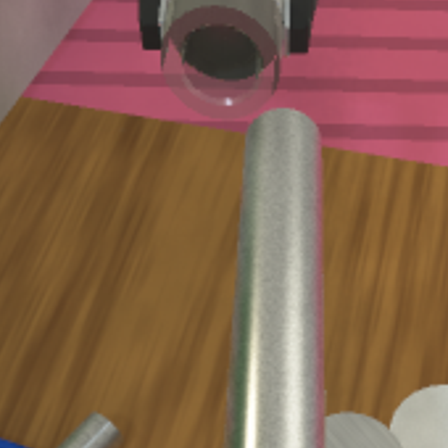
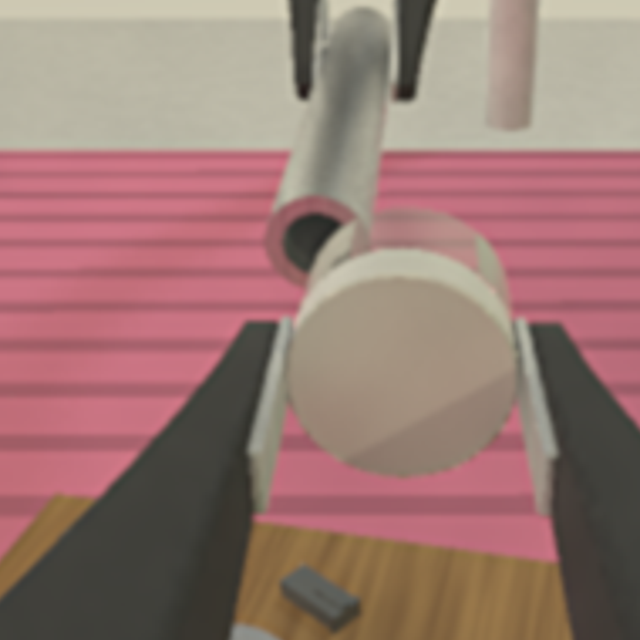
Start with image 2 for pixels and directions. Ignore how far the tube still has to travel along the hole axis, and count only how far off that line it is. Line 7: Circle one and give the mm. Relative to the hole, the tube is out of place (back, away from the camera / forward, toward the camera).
Back, away from the camera, 4.6 mm
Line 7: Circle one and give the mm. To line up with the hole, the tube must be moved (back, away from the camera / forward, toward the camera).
Forward, toward the camera, 4.6 mm
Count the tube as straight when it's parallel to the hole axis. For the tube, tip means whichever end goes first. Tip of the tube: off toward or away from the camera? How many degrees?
Away, 4.4°
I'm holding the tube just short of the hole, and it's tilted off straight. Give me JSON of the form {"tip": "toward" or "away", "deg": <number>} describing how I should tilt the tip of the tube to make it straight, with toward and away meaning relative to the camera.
{"tip": "toward", "deg": 4.4}
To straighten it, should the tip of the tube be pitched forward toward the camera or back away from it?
The tip should be pitched forward toward the camera.
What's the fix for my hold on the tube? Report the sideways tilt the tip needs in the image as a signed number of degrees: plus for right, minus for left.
-2.0°
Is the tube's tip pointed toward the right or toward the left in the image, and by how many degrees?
Toward the right, 2.0°
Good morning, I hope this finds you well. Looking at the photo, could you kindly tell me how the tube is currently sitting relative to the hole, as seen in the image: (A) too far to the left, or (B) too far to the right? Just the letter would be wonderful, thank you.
A
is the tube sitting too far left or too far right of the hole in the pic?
too far left
